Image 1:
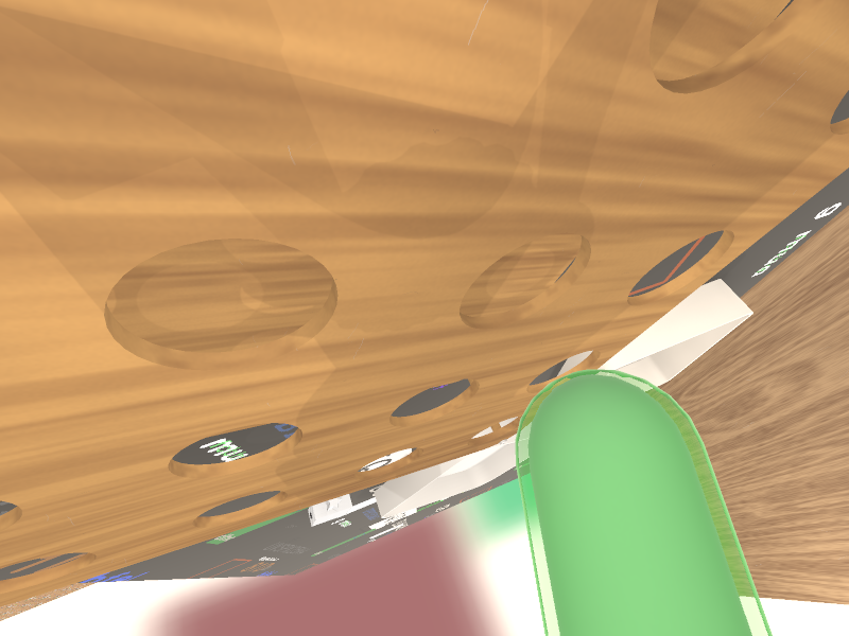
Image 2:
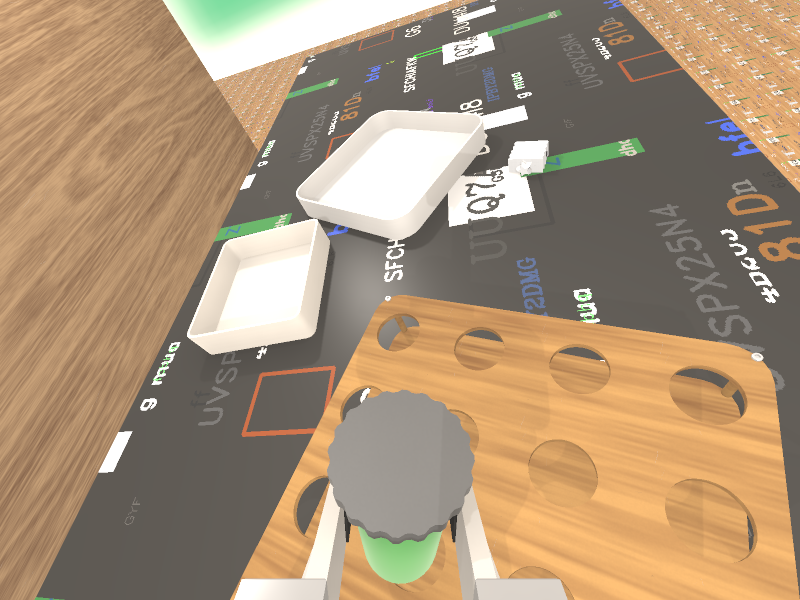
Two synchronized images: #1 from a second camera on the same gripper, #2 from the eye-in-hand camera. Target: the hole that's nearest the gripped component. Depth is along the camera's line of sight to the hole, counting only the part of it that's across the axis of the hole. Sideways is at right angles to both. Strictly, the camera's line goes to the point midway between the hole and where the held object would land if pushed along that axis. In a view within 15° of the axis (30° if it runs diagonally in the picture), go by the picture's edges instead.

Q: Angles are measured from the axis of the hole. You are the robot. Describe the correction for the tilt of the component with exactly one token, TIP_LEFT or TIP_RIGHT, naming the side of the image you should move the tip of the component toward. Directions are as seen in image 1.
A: TIP_LEFT
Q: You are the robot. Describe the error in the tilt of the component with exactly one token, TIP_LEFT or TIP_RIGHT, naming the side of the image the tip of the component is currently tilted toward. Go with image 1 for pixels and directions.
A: TIP_RIGHT
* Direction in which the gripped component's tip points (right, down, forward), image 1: [-0.09, -0.91, 0.41]
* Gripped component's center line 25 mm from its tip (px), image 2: [400, 530]
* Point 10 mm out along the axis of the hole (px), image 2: [407, 549]
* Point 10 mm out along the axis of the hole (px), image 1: [550, 325]
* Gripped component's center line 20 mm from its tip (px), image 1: [613, 494]
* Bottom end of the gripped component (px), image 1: [582, 374]
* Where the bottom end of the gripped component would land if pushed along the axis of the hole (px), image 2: [413, 552]
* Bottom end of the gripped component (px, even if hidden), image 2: [400, 547]
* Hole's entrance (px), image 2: [413, 551]
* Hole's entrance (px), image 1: [525, 286]
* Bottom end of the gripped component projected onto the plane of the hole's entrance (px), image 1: [525, 285]
